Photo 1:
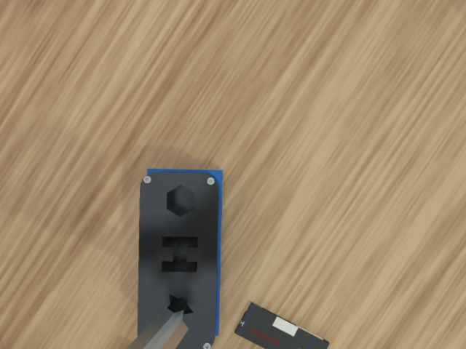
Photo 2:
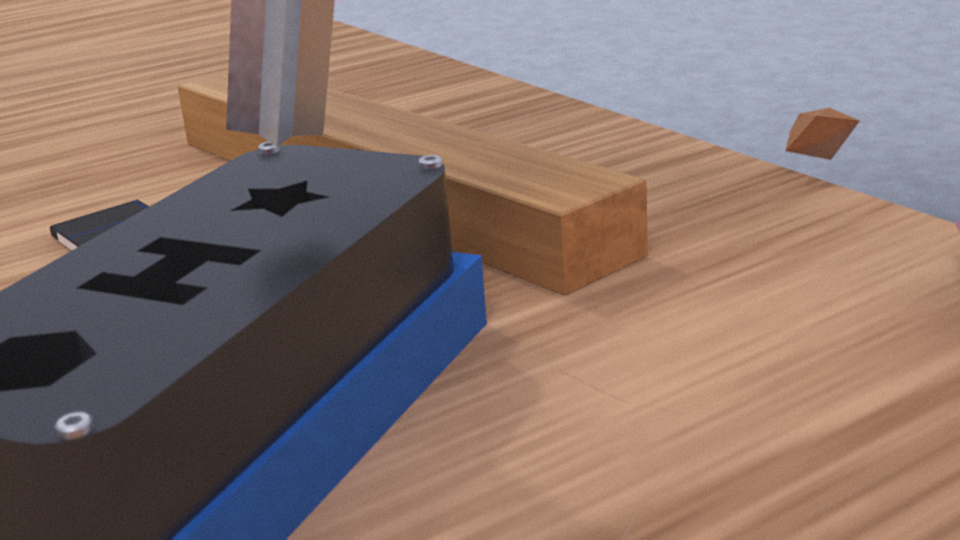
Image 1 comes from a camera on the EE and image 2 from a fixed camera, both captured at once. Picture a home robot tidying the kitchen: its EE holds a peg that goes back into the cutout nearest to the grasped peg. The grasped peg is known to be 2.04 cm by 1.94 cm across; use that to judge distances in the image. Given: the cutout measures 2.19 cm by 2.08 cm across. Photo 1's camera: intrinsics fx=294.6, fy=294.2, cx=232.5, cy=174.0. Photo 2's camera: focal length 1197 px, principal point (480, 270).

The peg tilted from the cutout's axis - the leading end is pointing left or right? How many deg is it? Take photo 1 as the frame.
13 deg right
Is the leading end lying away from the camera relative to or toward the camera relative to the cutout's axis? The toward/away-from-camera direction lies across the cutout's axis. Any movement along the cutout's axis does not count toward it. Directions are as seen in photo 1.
away
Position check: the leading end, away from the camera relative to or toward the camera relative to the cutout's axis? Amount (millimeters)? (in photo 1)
1.9 mm away
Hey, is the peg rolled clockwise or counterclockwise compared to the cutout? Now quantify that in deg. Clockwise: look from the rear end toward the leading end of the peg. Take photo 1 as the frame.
0 deg
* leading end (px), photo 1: (174, 321)
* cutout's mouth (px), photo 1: (178, 307)
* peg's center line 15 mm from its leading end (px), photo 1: (163, 334)
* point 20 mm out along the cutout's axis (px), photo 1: (173, 322)
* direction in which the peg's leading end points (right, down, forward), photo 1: [0.22, -0.02, 0.98]
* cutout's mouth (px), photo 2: (279, 198)
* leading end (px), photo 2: (274, 125)
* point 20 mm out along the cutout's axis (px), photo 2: (266, 110)
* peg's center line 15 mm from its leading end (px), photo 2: (278, 59)
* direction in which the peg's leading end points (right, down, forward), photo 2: [-0.14, 0.85, 0.50]
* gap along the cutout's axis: 15.9 mm
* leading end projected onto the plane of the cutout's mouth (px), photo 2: (284, 195)
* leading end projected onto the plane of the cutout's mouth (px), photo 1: (178, 310)
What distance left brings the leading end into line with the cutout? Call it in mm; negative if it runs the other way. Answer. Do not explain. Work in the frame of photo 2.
1.2
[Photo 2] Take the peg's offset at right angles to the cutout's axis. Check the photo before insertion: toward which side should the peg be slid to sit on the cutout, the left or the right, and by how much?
The left, 1.2 mm
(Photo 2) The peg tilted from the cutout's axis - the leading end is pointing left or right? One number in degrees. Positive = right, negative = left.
-11
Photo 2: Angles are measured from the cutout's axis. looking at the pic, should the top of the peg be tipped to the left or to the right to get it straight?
left
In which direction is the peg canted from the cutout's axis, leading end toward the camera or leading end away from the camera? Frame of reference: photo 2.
away
